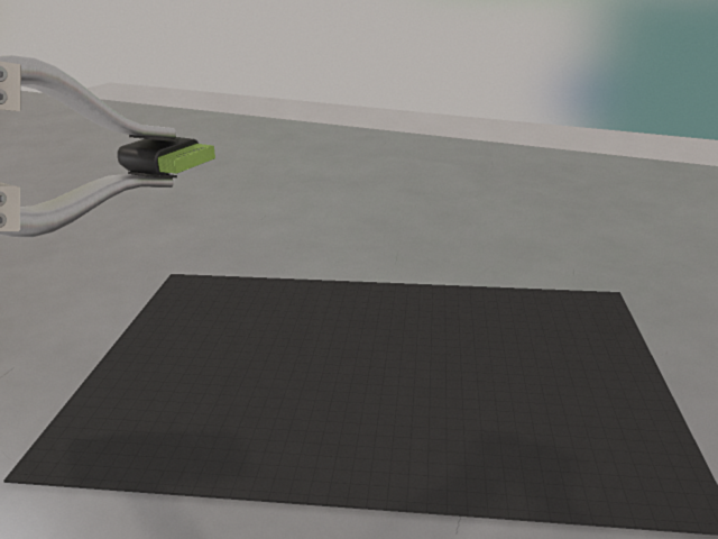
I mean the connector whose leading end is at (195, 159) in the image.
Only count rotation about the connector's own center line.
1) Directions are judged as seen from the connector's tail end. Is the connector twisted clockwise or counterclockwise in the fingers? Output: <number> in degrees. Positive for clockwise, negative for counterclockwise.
17
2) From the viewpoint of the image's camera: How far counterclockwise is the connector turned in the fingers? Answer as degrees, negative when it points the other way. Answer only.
17
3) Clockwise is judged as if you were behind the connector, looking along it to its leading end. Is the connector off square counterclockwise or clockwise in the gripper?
clockwise
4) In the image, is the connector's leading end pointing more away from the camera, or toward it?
toward
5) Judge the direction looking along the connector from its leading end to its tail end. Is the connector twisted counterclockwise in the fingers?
yes
